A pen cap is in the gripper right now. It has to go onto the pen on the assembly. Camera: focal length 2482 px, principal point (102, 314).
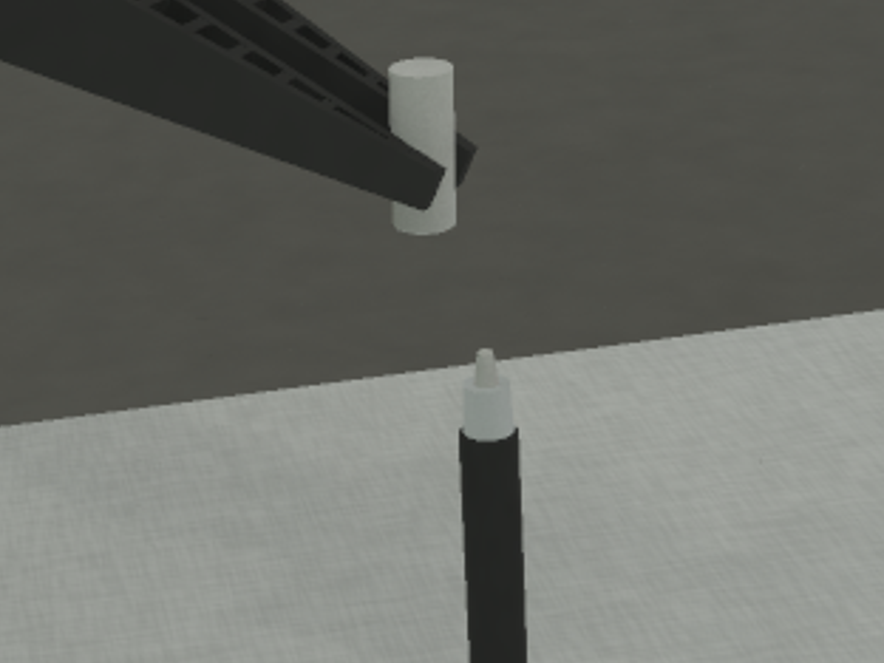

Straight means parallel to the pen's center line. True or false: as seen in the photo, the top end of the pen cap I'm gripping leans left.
False
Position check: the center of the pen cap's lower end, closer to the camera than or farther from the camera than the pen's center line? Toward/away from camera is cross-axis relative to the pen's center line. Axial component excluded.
farther
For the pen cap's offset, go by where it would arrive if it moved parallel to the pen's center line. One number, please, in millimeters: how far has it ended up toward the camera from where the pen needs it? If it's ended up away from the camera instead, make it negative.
-70.6 mm
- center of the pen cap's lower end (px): (424, 224)
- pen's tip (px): (485, 351)
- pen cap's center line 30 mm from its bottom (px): (421, 92)
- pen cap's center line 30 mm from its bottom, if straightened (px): (417, 92)
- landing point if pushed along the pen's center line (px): (424, 225)
